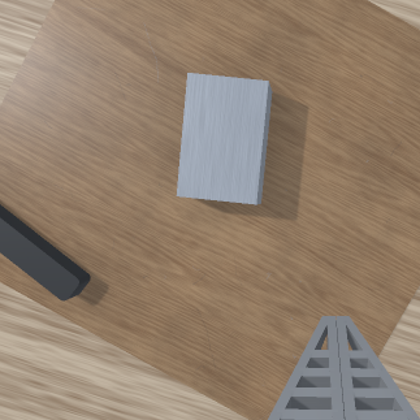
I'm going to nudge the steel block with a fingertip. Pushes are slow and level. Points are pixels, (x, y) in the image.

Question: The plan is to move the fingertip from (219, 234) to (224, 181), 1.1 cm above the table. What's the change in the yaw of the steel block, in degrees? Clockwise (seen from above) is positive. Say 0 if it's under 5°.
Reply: 0

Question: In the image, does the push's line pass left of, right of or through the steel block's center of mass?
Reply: Through it

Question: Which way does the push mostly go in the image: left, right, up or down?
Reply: up
